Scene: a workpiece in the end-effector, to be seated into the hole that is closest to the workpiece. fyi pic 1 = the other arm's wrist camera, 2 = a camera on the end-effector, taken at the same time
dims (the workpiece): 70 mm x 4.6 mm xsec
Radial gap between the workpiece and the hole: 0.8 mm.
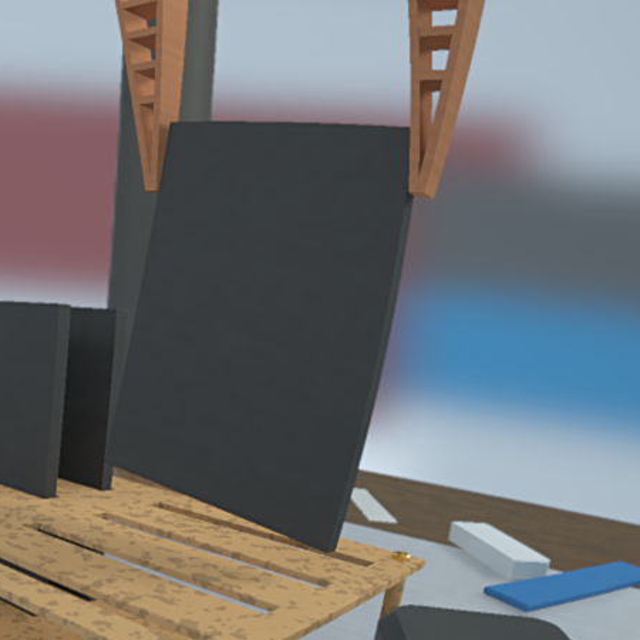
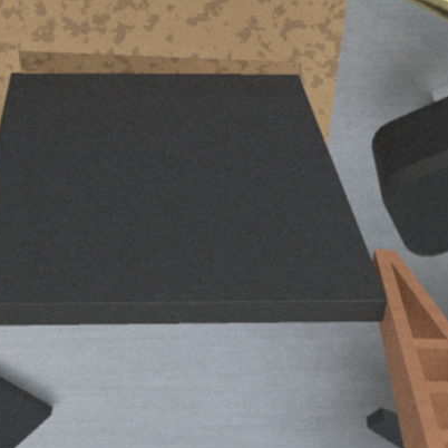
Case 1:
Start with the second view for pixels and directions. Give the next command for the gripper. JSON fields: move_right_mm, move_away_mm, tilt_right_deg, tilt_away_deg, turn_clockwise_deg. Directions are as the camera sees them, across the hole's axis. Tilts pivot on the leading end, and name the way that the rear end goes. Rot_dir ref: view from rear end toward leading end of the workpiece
{"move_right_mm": 0.3, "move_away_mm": 1.7, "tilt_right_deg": -5, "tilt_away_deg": 5, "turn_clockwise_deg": 0}
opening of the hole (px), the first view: [200, 545]
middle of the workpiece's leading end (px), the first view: [210, 503]
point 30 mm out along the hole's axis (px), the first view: [215, 425]
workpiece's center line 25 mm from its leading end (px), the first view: [234, 404]
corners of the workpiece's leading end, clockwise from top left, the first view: [104, 462], [115, 462], [335, 551], [326, 553]
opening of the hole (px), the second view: [159, 68]
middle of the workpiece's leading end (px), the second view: [155, 81]
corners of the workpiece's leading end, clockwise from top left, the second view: [11, 72], [298, 73], [296, 91], [12, 90]
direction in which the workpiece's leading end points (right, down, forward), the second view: [-0.06, -0.58, 0.81]
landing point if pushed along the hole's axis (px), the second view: [158, 62]
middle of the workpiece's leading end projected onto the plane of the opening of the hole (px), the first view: [204, 544]
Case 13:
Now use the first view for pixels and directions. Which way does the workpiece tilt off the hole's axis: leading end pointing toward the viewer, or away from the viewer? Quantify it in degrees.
0°
